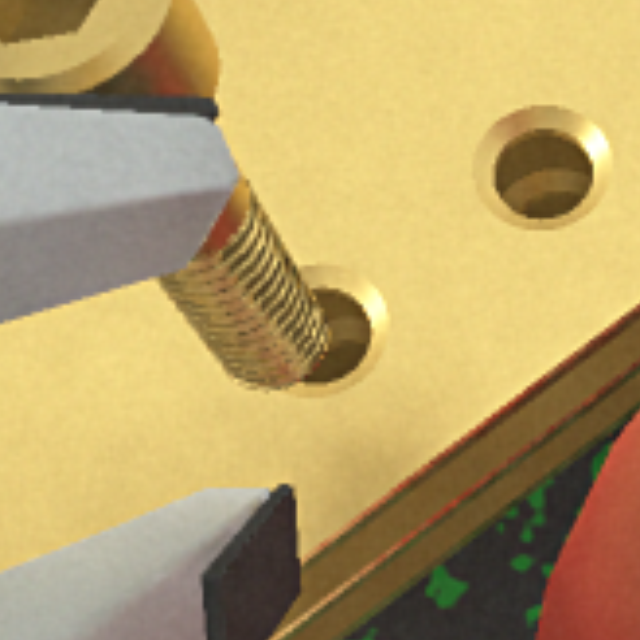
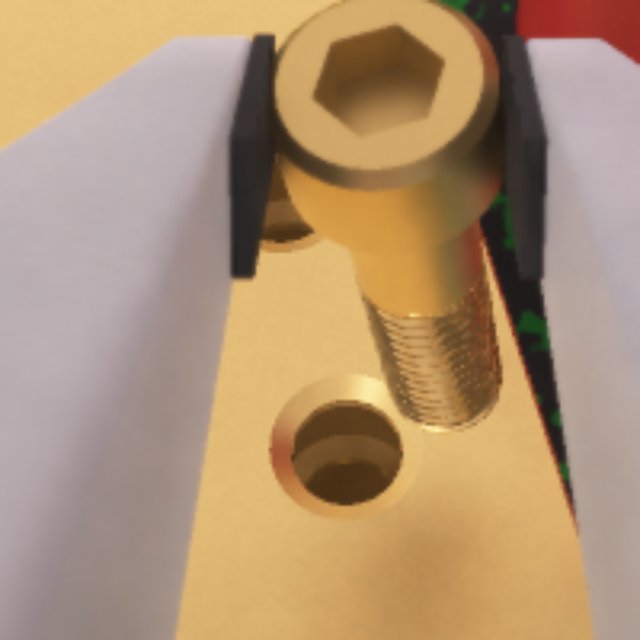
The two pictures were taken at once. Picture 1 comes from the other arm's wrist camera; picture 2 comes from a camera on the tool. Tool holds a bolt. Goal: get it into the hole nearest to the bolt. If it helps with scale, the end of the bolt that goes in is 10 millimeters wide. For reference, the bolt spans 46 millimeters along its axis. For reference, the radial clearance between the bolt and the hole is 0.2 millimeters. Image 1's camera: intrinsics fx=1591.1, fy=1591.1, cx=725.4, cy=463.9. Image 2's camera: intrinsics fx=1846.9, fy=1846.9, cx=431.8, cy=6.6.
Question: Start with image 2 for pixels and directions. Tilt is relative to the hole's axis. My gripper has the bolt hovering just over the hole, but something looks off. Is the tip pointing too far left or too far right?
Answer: Too far right.

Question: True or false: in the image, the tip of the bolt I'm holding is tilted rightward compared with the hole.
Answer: True

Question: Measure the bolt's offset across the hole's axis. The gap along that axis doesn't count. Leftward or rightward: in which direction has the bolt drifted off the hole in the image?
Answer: Rightward

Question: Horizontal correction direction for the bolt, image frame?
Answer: left

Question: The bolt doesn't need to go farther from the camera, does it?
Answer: Yes, it does.

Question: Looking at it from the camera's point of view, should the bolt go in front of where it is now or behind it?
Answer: behind

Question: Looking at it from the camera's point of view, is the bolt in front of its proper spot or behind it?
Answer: front
